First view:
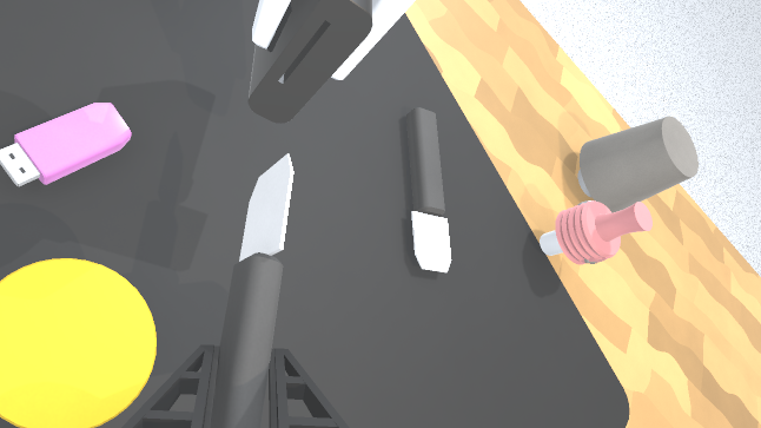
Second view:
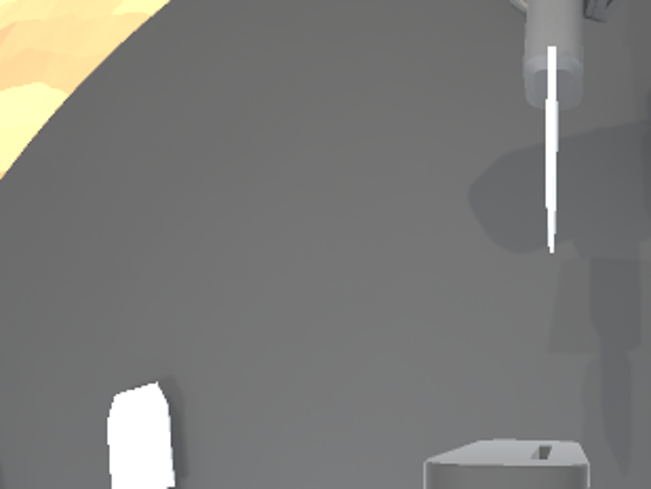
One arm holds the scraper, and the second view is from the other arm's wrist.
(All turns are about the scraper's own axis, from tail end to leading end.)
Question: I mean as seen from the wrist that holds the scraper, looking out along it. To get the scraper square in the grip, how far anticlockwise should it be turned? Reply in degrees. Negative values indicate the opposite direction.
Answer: 27

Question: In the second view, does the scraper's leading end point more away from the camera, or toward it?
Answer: toward

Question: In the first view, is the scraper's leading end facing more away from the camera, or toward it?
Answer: away

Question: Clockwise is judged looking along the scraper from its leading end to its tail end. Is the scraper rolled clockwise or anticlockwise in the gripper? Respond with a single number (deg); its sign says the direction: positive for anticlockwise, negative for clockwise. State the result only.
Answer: 27

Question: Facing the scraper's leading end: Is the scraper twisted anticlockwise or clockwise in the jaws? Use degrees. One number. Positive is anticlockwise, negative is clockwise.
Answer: 27

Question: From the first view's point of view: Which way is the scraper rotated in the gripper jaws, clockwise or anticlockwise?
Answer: clockwise
